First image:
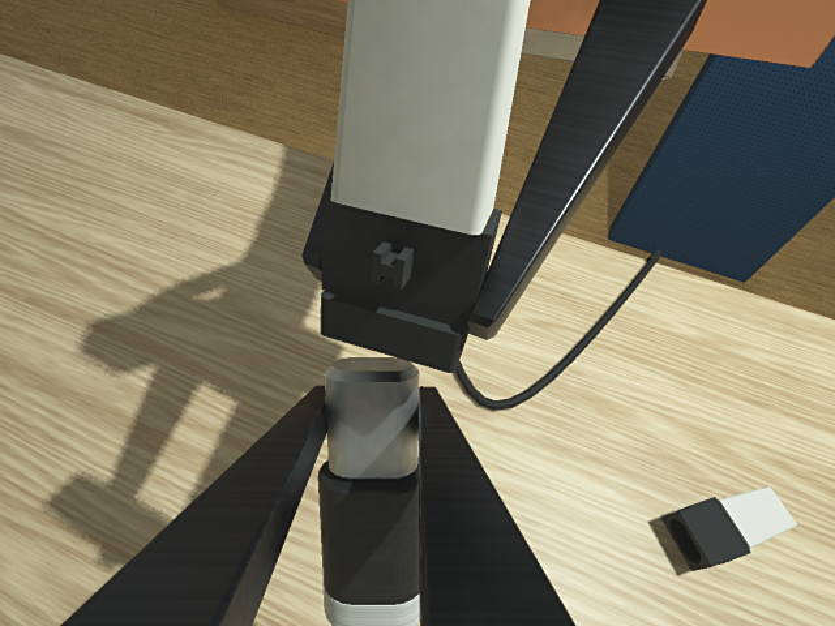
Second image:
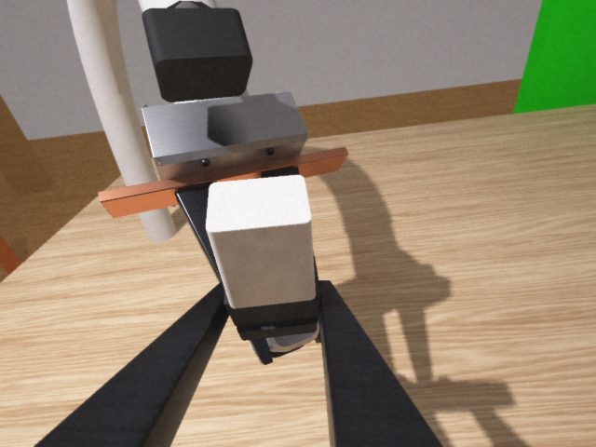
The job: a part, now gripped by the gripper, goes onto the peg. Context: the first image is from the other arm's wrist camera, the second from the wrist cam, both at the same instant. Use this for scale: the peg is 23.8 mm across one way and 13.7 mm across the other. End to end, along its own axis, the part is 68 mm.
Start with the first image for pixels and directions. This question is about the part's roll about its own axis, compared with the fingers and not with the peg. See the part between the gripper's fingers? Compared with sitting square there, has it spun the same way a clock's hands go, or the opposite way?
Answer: It has spun the opposite way to a clock's hands, by 7°.

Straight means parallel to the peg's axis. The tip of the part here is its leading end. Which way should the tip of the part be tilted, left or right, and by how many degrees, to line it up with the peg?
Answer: Right, 6 degrees

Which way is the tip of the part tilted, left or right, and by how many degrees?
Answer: Left, 6 degrees

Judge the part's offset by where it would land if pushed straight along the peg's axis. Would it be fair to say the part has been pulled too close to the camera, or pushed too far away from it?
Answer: pulled

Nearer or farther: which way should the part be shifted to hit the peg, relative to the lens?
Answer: Farther

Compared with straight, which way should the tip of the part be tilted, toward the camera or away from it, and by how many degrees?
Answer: Toward the camera, 20°

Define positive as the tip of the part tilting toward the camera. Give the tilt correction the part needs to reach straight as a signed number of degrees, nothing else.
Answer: 20

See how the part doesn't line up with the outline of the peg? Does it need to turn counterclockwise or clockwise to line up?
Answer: counterclockwise

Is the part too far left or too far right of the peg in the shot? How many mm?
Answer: Right, 7 mm

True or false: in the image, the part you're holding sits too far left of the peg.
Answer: False
